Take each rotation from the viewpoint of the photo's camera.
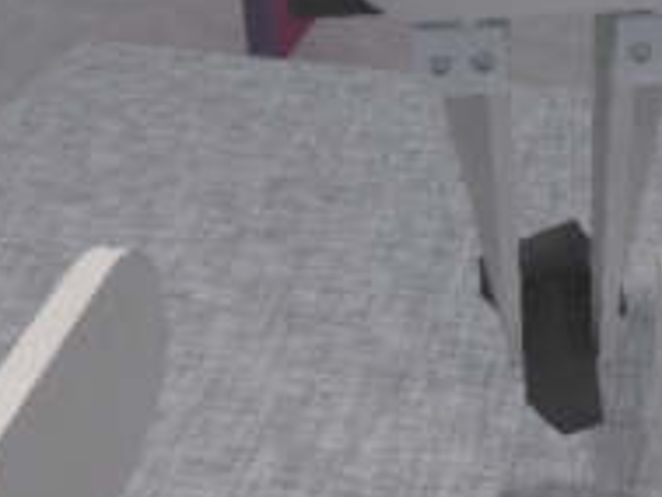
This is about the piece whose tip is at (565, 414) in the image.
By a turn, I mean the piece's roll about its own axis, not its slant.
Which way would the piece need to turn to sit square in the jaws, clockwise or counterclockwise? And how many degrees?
27° clockwise
